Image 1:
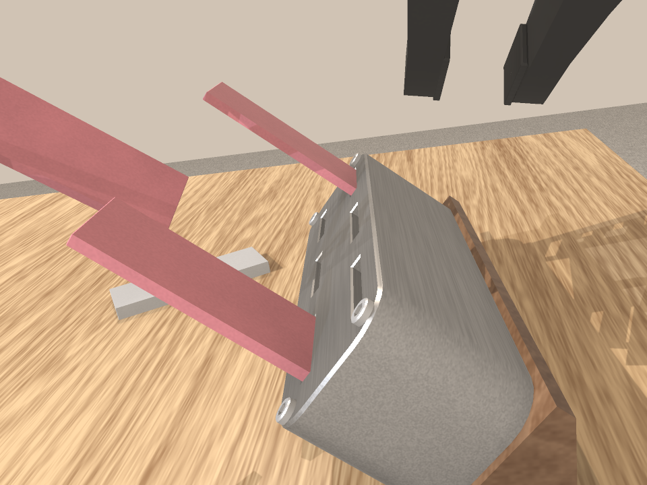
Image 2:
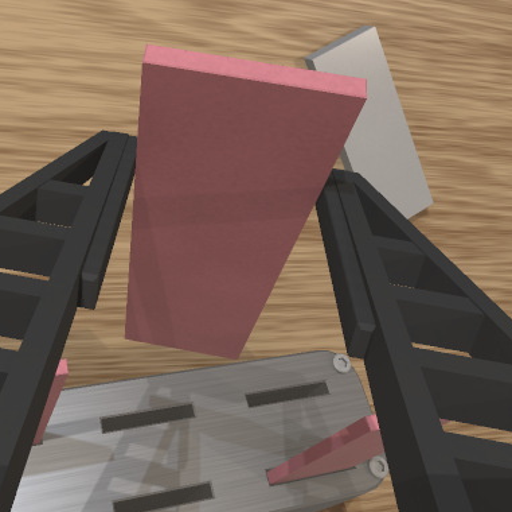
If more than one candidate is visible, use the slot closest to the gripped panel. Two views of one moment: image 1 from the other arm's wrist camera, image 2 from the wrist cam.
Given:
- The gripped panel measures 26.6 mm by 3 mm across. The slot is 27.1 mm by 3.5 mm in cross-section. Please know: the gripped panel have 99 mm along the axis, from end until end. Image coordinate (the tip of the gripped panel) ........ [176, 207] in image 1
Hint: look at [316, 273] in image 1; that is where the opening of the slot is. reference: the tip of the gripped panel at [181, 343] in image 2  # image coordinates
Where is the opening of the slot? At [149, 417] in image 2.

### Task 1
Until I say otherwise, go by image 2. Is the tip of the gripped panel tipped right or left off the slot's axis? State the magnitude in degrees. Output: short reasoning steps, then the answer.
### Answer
Tip at [181, 343]
50 mm back along its center line: [206, 250]
If it were straight, that would be at [252, 247]
The difference has a component of 45.8 px left
At about 5.42 px/mm, that's 45.8 / 5.42 = 8.5 mm
Its rear end leans asin(8.5 / 50) = 10° that way, so its tip points right
So: 10° right
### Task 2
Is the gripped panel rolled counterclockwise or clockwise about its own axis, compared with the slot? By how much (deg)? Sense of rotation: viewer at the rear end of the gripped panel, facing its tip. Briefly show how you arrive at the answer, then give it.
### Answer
Across its tip, its midline runs from [125, 333] to [237, 353]
Matched to the slot, that would run from [125, 354] to [235, 332]
So it's rolled about 21° clockwise
So: 21° clockwise
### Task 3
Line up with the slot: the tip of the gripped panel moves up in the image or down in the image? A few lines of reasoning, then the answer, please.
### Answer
Tip at [181, 343], slot at [149, 417]
Gap along the axis ≈ 47.0 mm
Pushed straight in, it lands at [139, 399]
Its miss has a component of 17.3 px up in the image
Scale that way ≈ 3.72 px/mm
Offset = 17.3 / 3.72 = 4.7 mm
So: Down
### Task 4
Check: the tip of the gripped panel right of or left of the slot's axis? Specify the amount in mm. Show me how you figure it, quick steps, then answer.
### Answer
Tip at [181, 343], slot at [149, 417]
Gap along the axis ≈ 47.0 mm
Pushed straight in, it lands at [139, 399]
Its miss has a component of 9.4 px left
Scale that way ≈ 3.43 px/mm
Offset = 9.4 / 3.43 = 2.7 mm
So: 2.7 mm left
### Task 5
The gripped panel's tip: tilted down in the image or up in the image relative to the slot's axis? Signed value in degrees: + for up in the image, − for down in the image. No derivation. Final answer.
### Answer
1
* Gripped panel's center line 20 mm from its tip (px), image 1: [113, 175]
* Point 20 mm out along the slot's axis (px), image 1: [262, 239]
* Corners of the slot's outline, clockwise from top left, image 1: [321, 252], [318, 287], [311, 296], [315, 260]
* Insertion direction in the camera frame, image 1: [0.83, 0.52, 0.17]
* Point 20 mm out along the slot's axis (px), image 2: [165, 397]
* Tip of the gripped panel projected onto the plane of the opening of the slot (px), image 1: [307, 287]
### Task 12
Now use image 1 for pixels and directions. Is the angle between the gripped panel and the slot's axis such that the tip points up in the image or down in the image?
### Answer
Up
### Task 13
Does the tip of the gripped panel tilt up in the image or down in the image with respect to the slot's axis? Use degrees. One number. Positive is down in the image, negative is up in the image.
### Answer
-4
